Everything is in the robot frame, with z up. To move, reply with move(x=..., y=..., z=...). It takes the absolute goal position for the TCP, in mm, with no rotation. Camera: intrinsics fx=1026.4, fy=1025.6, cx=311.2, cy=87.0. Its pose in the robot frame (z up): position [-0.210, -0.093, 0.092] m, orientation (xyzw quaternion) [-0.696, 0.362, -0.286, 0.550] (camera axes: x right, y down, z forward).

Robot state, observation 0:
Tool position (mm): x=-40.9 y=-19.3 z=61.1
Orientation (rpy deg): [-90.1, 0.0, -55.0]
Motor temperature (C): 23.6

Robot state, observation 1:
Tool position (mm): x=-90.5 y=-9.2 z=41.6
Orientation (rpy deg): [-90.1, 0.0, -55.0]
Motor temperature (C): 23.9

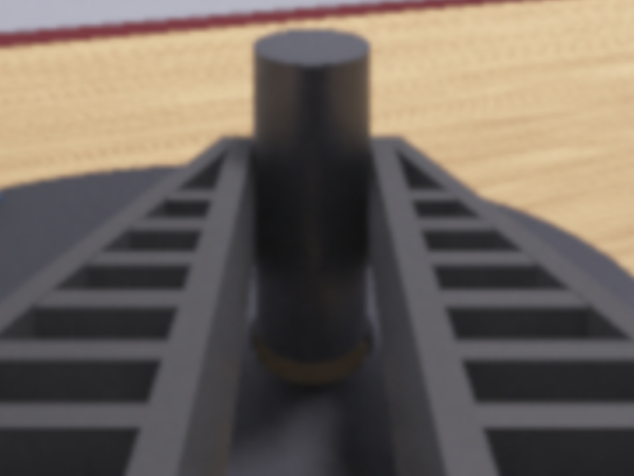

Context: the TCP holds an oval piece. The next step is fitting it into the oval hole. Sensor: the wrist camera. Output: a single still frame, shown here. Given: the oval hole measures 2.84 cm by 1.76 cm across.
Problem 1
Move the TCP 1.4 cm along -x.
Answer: move(x=-104.5, y=-9.2, z=41.6)
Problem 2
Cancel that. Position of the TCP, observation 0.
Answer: x=-40.9 y=-19.3 z=61.1
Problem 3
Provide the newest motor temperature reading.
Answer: 23.9 C
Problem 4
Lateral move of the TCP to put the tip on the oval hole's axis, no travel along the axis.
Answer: move(x=-90.5, y=-9.3, z=41.6)
